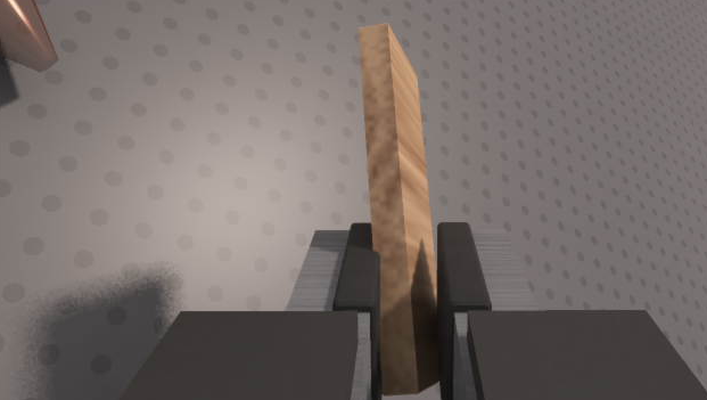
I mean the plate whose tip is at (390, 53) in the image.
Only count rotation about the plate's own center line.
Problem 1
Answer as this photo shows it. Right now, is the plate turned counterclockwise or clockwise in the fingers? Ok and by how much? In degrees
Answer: counterclockwise, 13°
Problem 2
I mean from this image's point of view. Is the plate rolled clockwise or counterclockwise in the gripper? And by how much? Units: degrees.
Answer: counterclockwise, 13°
